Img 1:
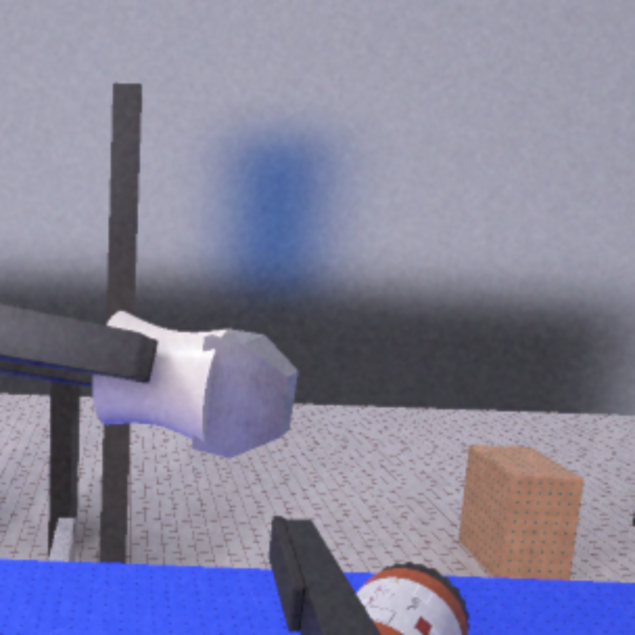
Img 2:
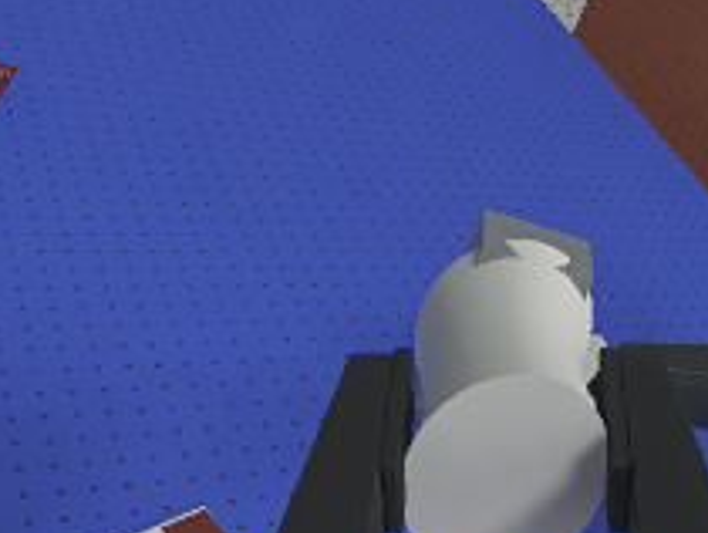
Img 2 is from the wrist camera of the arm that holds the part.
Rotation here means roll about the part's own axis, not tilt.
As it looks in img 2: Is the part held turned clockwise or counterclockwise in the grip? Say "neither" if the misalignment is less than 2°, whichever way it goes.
Clockwise
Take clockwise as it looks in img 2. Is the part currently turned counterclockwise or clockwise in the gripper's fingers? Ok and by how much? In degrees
Clockwise, 20°
